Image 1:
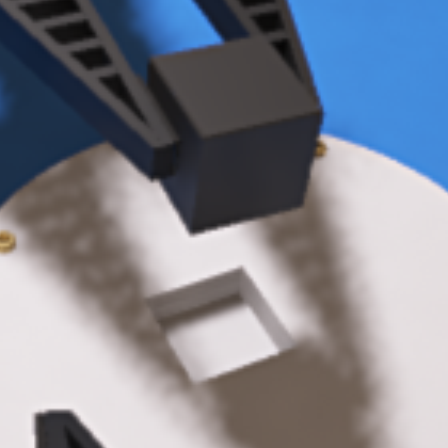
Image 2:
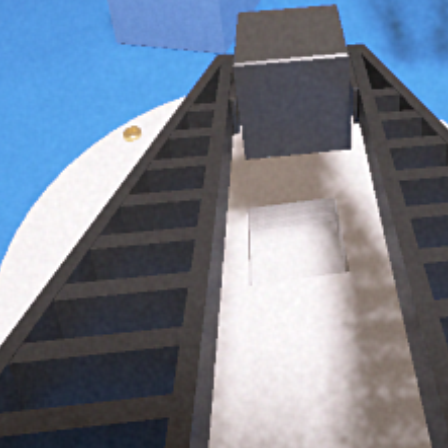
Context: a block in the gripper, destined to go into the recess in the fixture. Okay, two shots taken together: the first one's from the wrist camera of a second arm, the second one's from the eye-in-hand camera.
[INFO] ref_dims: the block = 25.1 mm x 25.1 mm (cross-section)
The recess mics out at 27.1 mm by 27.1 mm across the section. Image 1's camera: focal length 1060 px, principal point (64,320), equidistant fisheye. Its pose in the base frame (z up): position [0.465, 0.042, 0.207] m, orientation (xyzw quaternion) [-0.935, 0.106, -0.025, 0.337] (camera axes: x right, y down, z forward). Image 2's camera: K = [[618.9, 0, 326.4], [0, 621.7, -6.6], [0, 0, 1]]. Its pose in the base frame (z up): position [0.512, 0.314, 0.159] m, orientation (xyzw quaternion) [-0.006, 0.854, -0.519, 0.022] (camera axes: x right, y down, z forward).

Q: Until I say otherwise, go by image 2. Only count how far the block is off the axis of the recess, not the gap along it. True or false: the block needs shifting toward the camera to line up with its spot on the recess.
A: False
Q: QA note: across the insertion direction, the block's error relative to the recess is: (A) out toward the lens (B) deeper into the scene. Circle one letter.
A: A
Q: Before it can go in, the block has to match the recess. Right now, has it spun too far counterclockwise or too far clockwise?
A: clockwise
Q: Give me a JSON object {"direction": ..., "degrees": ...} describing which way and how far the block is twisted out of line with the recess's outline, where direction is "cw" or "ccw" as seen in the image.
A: {"direction": "cw", "degrees": 3}
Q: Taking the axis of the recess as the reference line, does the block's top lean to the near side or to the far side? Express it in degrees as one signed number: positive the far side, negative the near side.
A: 2
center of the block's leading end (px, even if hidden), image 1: (220,180)
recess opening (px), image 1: (219,321)
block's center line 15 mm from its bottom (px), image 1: (229,126)
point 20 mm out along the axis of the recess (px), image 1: (227,264)
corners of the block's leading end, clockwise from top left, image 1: (144,155), (247,131), (299,208), (191,236)
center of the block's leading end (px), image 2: (296,123)
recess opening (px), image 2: (295,238)
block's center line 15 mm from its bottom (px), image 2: (292,72)
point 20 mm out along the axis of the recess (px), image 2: (291,186)
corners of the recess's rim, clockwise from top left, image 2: (247,208), (334,197), (349,271), (249,285)
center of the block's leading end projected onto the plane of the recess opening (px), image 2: (305,245)
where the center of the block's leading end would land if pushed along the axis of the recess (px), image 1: (204,316)
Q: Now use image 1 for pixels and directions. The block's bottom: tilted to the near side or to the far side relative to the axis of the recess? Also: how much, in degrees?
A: 1° to the far side
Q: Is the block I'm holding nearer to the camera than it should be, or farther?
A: It's farther than it should be.
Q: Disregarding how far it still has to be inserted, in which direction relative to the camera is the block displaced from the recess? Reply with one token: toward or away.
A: away
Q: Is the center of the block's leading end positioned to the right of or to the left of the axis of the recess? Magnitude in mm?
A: 3.6 mm left
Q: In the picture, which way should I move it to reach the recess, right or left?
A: right
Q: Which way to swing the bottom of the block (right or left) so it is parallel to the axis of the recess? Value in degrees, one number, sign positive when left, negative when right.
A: -2
